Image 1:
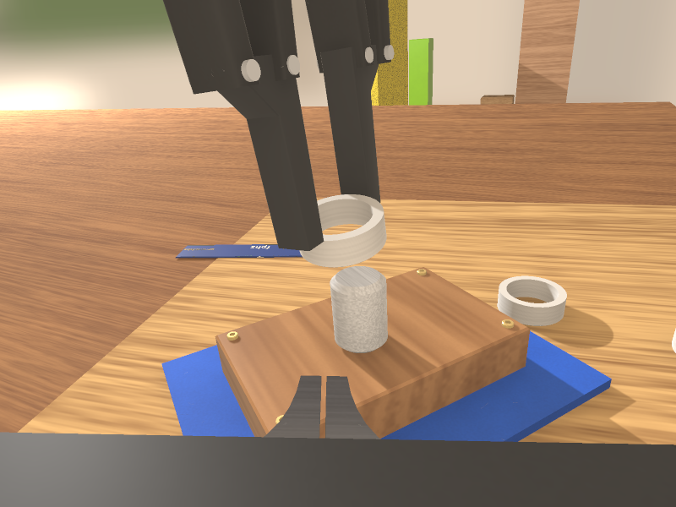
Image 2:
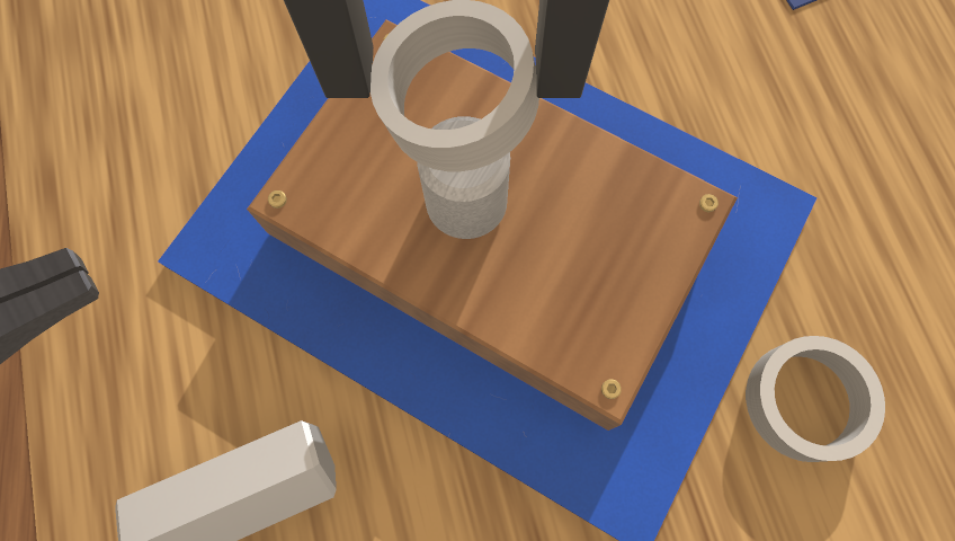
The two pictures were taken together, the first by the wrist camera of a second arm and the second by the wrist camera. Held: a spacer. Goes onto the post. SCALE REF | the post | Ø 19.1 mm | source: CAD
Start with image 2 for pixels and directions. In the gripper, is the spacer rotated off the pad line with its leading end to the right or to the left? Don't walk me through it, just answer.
Right
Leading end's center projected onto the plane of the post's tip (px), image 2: (463, 131)
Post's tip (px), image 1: (357, 276)
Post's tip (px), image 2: (463, 153)
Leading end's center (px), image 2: (462, 100)
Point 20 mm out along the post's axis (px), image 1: (354, 220)
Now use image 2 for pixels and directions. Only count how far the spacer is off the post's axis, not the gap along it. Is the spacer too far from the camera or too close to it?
Too far from the camera, by 5.1 mm.
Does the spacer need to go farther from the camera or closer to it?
Closer to the camera, by 5.1 mm.
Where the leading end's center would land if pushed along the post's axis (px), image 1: (344, 273)
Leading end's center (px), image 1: (342, 241)
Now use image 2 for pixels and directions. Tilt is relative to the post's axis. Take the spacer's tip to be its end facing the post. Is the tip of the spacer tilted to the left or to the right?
The tip is tilted to the right.
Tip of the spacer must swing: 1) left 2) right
1
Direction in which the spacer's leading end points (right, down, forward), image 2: [0.18, 0.29, 0.94]
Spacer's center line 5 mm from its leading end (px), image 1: (340, 228)
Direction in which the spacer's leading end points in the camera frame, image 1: [0.15, 0.82, 0.55]
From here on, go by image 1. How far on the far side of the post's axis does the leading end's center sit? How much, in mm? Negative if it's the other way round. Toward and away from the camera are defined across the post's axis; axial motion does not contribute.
2.7
